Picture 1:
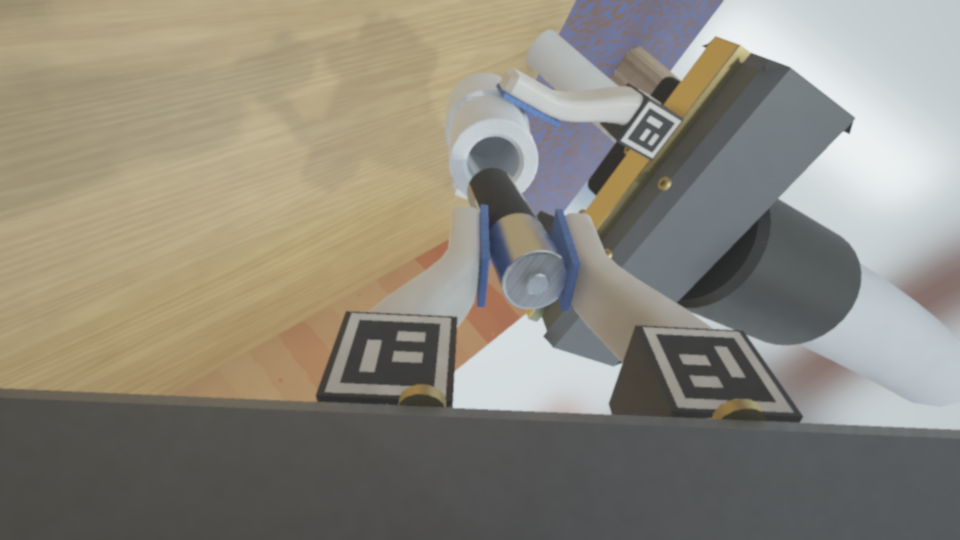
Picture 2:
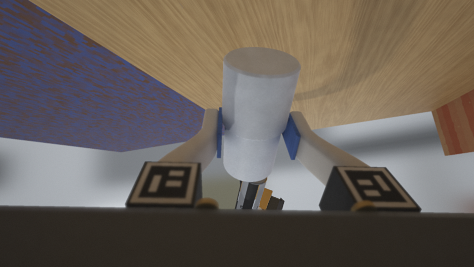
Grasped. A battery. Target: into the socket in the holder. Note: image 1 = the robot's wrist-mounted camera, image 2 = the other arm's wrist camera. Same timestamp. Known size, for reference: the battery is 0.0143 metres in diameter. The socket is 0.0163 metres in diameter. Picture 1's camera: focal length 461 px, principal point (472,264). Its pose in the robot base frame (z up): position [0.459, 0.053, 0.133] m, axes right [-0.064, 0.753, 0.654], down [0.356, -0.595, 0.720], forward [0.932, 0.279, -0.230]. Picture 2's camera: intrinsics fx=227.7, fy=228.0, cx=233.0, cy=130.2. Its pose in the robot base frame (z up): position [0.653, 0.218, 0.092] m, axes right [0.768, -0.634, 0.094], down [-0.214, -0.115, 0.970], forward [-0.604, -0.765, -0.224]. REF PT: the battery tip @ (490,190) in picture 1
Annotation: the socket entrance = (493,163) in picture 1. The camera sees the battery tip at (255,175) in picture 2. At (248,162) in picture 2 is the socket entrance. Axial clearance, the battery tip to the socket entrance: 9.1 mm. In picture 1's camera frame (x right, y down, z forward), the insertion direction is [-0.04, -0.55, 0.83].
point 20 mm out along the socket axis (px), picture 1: (499,191)
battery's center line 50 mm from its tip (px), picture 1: (536,281)
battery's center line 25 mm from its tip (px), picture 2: (247,203)
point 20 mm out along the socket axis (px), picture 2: (245,185)
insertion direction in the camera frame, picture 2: [0.05, -0.78, -0.62]
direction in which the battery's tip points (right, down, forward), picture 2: [0.15, -0.82, -0.55]
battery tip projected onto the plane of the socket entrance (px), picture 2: (257,164)
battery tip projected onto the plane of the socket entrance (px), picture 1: (488,178)
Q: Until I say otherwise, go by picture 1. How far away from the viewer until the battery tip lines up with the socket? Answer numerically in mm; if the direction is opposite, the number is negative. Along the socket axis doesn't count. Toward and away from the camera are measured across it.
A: -4.4
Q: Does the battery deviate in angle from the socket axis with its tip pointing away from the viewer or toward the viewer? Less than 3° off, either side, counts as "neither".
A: neither
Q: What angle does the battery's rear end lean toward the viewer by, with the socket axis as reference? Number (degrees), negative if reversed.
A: 1
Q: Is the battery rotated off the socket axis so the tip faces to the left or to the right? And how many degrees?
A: left, 7°
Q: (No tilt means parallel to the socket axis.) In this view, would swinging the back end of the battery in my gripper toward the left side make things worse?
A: No
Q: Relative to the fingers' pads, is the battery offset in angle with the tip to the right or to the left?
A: left
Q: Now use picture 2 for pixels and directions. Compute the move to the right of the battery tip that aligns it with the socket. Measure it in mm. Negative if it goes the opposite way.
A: -5.0
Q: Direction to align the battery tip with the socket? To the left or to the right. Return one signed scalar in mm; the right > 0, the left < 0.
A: -5.0
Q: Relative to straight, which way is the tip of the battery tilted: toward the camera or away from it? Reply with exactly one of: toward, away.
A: away
